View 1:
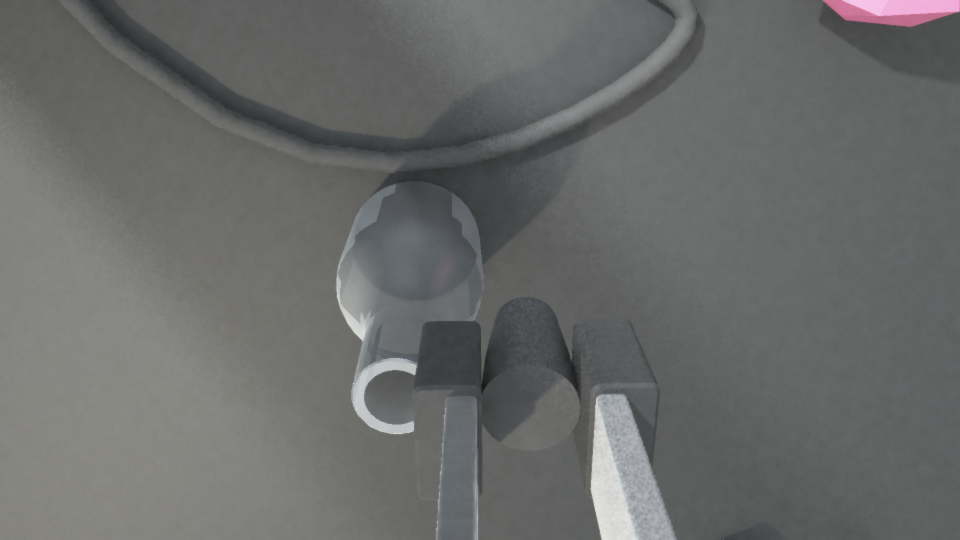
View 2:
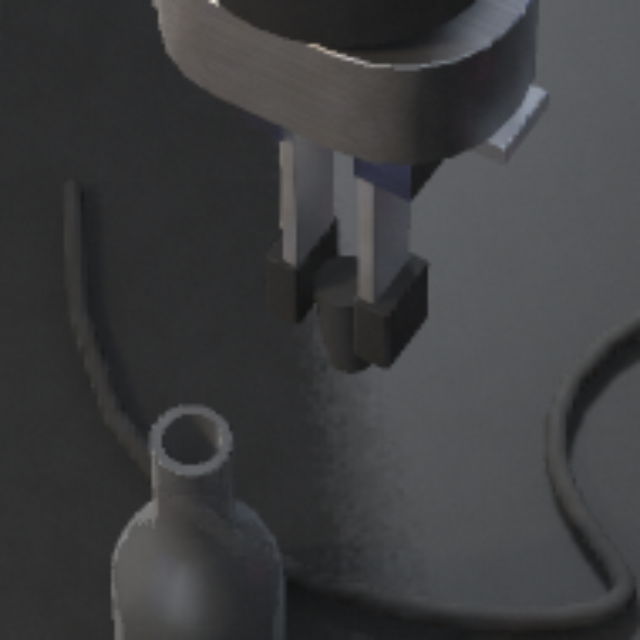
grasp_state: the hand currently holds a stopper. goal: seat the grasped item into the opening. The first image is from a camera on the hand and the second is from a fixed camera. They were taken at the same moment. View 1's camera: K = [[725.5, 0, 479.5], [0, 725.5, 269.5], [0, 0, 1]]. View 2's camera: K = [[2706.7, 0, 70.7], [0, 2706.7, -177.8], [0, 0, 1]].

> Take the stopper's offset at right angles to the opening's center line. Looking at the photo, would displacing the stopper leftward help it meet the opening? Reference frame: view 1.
Yes

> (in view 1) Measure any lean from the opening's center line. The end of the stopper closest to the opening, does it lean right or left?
It leans right.

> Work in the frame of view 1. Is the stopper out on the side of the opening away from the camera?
No
